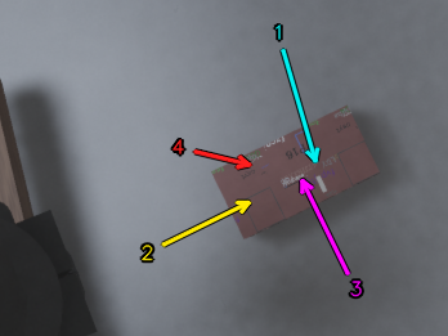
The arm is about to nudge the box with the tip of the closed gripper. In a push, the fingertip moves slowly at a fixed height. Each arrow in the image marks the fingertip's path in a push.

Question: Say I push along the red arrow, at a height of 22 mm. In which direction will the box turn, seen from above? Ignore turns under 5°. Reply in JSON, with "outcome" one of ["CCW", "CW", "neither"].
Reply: {"outcome": "CCW"}
